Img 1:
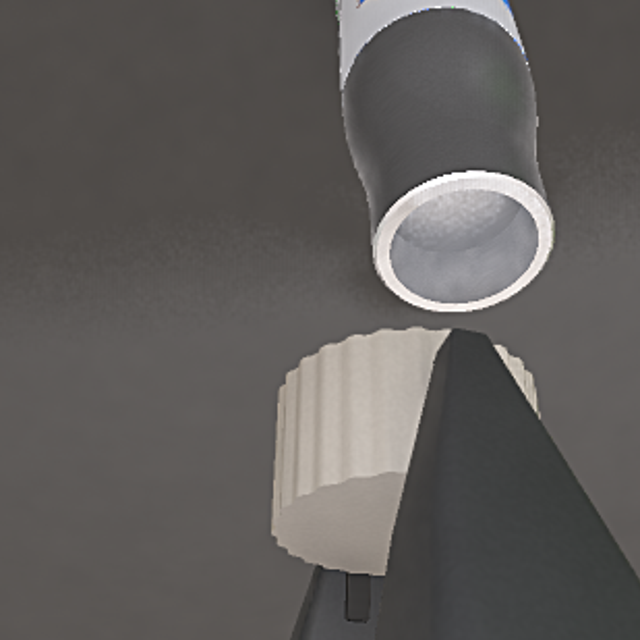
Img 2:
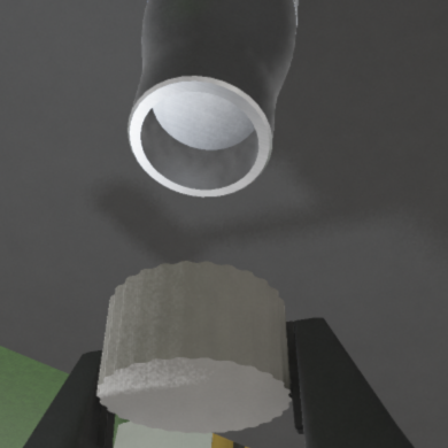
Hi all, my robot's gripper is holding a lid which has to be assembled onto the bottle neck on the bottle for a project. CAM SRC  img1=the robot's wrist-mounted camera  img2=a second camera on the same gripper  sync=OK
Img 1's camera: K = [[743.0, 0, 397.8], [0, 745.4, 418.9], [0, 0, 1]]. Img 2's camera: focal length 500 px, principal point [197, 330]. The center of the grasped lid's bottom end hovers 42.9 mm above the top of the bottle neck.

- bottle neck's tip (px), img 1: [464, 251]
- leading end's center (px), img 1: [406, 404]
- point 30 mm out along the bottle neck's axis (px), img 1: [484, 360]
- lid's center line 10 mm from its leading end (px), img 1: [409, 456]
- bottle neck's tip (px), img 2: [199, 145]
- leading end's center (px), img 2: [197, 315]
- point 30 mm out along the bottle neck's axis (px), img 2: [183, 232]
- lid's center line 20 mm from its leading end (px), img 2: [194, 388]
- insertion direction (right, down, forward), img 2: [0.13, -0.86, 0.49]
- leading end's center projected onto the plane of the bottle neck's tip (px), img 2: [215, 191]
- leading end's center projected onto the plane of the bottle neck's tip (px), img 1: [389, 235]
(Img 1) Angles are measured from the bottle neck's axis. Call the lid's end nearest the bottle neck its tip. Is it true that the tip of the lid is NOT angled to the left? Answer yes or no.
yes
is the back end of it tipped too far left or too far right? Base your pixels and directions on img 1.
left
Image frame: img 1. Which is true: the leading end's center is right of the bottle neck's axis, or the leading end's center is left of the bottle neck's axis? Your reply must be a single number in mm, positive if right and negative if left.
-15
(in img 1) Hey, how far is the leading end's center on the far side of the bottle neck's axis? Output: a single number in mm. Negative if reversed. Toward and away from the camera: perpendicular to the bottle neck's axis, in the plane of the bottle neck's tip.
-7
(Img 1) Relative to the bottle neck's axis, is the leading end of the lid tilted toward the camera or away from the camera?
toward
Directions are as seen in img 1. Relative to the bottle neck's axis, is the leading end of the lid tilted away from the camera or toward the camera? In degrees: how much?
toward, 5°
